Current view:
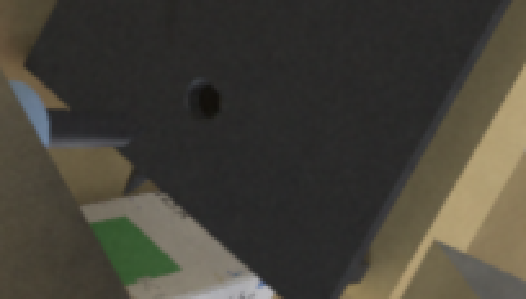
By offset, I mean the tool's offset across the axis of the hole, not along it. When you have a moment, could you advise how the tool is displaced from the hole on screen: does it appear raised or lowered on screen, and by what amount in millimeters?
Lowered, 4.2 mm
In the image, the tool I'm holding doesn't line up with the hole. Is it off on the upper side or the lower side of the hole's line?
lower
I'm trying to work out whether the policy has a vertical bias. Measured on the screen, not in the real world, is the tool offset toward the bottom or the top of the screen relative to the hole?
Bottom
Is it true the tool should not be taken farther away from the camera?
Yes
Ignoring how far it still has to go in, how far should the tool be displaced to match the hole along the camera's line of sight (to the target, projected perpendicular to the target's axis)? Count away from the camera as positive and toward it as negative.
-6.0 mm
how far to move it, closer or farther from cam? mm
closer, 6.0 mm
